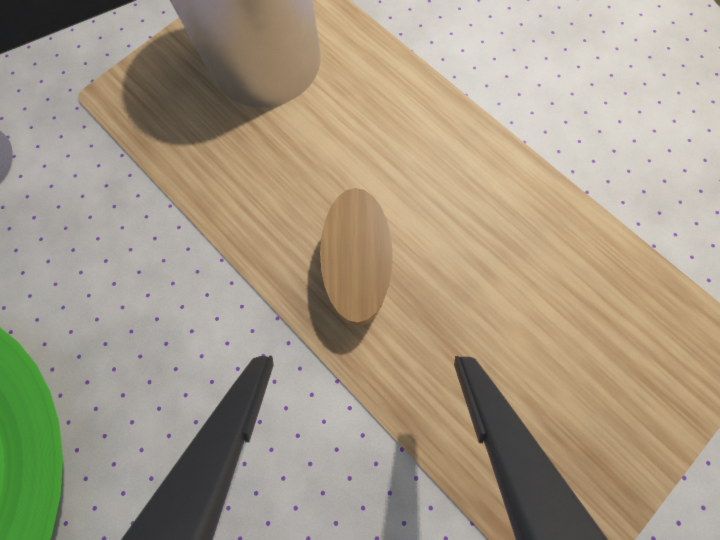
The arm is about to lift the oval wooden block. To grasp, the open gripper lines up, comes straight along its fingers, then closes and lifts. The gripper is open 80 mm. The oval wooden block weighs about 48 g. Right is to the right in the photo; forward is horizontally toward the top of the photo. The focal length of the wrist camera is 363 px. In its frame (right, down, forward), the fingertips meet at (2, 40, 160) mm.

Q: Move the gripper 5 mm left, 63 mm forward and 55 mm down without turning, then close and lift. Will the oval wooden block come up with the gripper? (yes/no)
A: yes
